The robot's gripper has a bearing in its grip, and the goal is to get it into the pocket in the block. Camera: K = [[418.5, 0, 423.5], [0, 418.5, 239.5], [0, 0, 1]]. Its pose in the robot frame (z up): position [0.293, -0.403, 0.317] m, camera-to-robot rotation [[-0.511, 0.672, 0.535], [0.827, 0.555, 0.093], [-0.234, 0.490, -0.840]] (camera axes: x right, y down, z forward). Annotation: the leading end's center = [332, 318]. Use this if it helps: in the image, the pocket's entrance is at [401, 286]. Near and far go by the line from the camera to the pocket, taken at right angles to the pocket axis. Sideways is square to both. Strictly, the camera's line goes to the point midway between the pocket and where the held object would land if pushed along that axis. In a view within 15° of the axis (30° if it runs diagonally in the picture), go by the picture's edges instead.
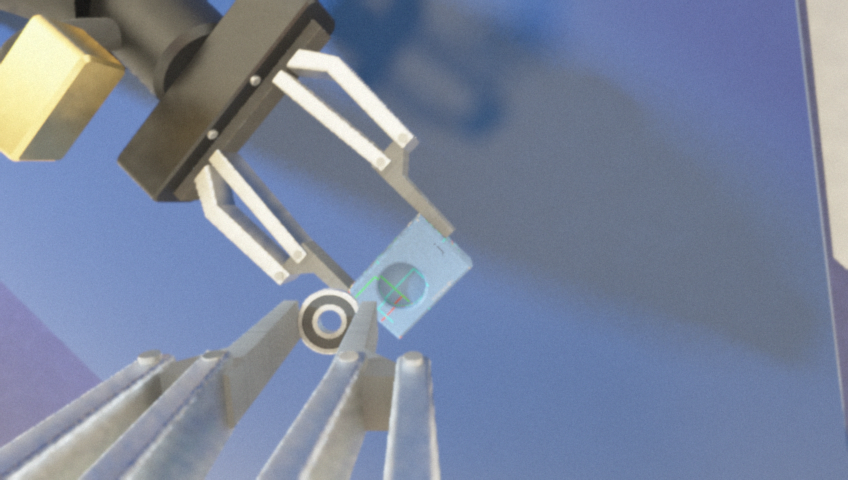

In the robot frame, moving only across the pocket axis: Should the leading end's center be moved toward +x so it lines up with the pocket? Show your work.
Move to the right ≈ 20.5 mm, along [-0.17, 0.98, -0.07]
Move further from the camera ≈ -4.9 mm, along [0.91, 0.19, 0.37]
x: 20.5 × -0.17 + -4.9 × 0.91 = -7.9 mm
So: No
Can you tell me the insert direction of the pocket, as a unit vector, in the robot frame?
[0.38, 0.00, -0.93]
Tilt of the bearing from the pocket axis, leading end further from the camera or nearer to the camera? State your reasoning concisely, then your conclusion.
If it were straight, the bearing would be seen about 26° from end-on
It's seen about 12° from end-on
Its back end leans 26 - 12 = 14° nearer to the camera, so its leading end points further from the camera
So: Further
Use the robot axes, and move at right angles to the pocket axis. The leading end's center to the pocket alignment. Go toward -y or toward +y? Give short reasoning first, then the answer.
Move to the right ≈ 20.5 mm, along [-0.17, 0.98, -0.07]
Move further from the camera ≈ -4.9 mm, along [0.91, 0.19, 0.37]
y: 20.5 × 0.98 + -4.9 × 0.19 = 19.2 mm
So: +y
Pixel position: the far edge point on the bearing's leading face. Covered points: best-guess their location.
[320, 347]
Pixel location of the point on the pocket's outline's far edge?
[392, 307]
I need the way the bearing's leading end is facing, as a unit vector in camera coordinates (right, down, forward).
[-0.05, 0.04, 1.00]
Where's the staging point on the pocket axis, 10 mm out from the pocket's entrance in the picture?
[400, 293]
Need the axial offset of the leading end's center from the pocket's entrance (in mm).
48.3
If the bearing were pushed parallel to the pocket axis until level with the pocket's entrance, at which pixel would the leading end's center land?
[357, 279]
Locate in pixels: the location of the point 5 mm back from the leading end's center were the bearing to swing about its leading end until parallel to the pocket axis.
[329, 324]
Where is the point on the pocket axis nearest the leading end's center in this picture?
[391, 328]
